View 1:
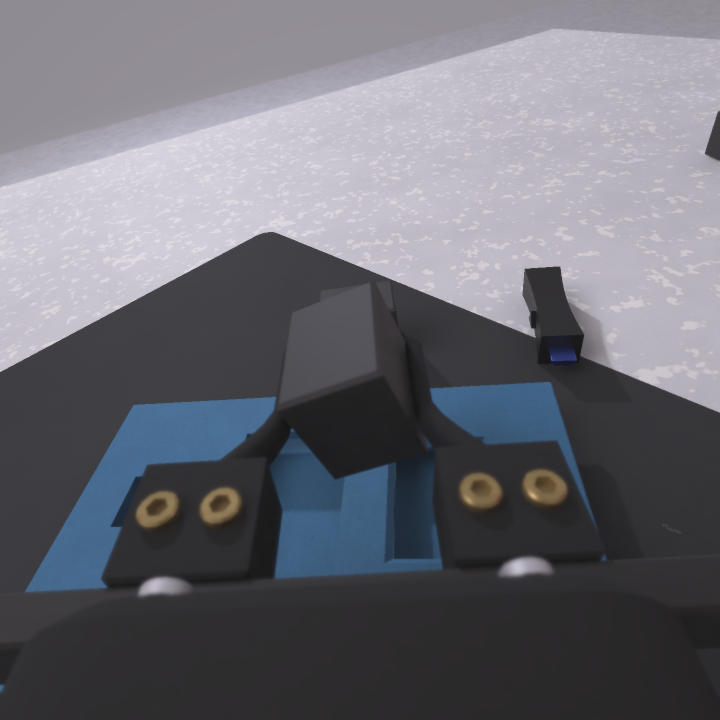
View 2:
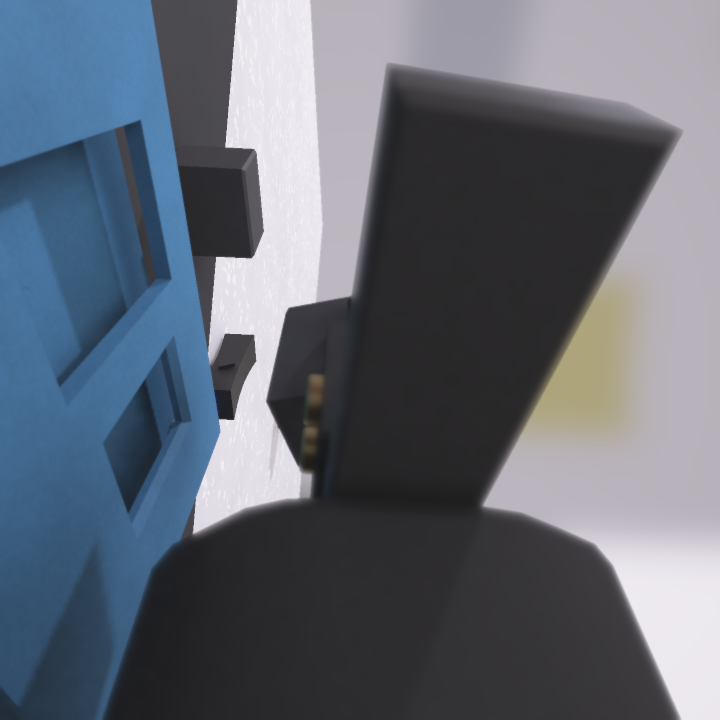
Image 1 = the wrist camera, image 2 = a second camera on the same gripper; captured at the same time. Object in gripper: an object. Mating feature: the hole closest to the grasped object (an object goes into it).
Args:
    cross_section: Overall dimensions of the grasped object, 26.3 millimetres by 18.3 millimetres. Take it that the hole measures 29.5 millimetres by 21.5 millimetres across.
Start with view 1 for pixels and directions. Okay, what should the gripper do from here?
Swing the object's back end 15° to the right, pivoting on its leading end. Roll it 6° clockwise, as seen from its back end. Move the object 0.0107 m to the right and 0.0033 m toward the viewer. Then push it straight in.
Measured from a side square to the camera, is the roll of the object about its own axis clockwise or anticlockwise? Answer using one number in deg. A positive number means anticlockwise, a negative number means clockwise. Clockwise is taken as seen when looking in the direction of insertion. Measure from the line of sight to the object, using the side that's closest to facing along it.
-21
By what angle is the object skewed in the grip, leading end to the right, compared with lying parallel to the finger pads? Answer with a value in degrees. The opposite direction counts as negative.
20
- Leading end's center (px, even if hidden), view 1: (378, 415)
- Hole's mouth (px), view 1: (439, 493)
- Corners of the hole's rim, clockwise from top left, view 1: (395, 444), (478, 441), (494, 555), (392, 555)
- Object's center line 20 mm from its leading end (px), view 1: (335, 346)
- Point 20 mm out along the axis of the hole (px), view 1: (434, 441)
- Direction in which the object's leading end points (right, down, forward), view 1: [0.40, 0.68, 0.61]
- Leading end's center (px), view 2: (290, 385)
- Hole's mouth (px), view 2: (157, 430)
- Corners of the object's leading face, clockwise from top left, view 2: (285, 313), (308, 374), (296, 464), (265, 401)
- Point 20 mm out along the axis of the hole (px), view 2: (257, 433)
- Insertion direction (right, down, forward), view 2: [-1.00, -0.04, -0.03]
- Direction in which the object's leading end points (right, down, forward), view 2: [-0.98, 0.16, 0.13]
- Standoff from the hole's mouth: 0.0268 m
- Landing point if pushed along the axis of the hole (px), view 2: (149, 380)
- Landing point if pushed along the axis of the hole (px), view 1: (392, 487)
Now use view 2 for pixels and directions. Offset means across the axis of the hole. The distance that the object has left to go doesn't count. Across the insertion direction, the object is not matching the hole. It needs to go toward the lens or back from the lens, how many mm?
Back from the lens, 5.7 mm.
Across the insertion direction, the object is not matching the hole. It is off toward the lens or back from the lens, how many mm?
Toward the lens, 5.7 mm.
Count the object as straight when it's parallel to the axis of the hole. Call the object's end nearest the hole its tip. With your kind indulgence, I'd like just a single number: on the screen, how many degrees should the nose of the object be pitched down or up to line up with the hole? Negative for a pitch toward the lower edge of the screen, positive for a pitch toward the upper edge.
+10°
